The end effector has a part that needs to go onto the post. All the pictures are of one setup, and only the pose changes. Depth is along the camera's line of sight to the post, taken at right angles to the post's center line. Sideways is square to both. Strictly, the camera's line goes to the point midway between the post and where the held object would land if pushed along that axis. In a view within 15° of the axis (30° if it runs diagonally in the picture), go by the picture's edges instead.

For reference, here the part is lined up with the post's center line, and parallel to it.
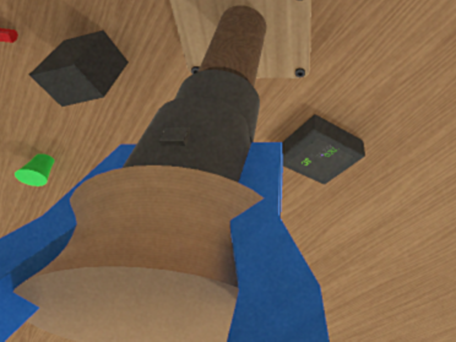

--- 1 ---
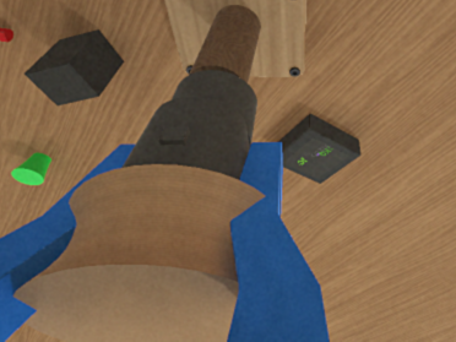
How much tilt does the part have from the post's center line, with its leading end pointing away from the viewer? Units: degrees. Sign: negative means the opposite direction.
1

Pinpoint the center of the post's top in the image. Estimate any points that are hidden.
[216, 87]

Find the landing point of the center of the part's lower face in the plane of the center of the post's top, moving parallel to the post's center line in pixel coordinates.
[221, 87]

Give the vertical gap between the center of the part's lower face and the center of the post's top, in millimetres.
7

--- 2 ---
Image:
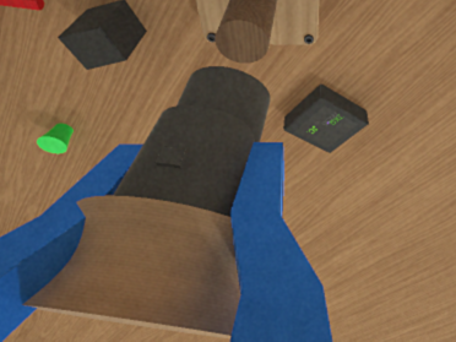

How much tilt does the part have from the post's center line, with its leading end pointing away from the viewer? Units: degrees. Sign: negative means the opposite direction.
-13

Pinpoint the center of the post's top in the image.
[242, 42]

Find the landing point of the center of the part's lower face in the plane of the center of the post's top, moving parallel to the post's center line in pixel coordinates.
[243, 46]

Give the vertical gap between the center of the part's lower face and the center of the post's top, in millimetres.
28

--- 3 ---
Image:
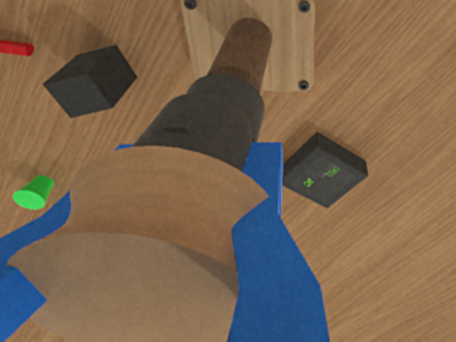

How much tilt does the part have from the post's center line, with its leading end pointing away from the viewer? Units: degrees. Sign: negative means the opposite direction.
-1

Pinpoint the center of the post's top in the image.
[231, 89]

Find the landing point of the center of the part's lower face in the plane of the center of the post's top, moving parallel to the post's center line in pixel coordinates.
[231, 89]

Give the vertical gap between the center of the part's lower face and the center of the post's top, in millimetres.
11

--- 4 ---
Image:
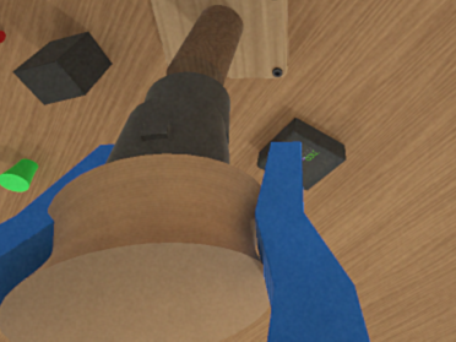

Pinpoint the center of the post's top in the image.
[195, 79]

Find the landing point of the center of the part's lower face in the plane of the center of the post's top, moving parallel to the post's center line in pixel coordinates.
[199, 81]

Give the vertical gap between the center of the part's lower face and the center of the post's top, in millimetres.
13

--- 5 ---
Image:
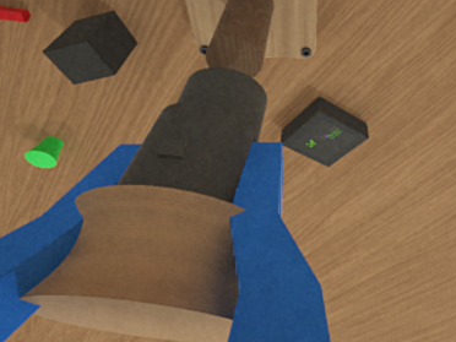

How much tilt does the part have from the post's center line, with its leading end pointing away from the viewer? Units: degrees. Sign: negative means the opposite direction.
-8

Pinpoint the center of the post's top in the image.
[234, 60]

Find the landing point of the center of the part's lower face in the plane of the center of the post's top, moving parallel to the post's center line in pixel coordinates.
[235, 66]

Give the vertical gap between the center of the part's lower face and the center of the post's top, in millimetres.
16

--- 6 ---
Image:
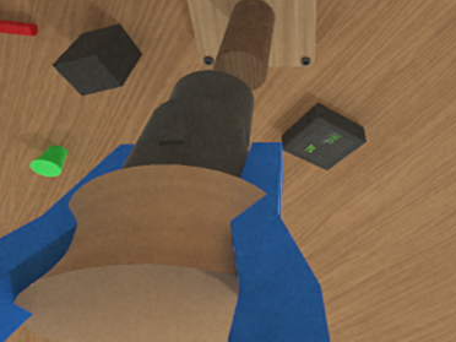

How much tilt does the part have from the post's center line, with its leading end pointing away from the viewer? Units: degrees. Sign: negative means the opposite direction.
1

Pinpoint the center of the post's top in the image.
[240, 72]

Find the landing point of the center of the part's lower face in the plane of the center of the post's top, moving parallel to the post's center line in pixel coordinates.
[224, 67]

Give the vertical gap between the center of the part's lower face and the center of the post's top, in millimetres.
19

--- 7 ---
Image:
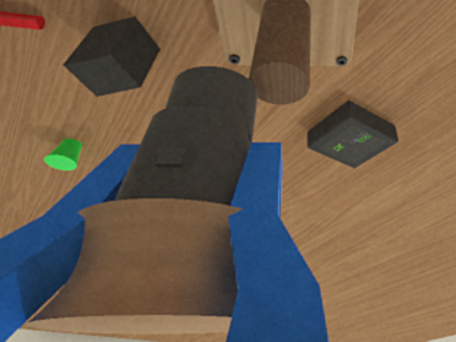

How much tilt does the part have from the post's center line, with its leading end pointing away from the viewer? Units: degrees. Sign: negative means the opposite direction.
-6

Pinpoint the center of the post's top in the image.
[279, 84]

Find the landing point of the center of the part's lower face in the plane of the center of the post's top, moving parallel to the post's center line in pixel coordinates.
[217, 87]

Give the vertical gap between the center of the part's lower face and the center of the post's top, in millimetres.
2
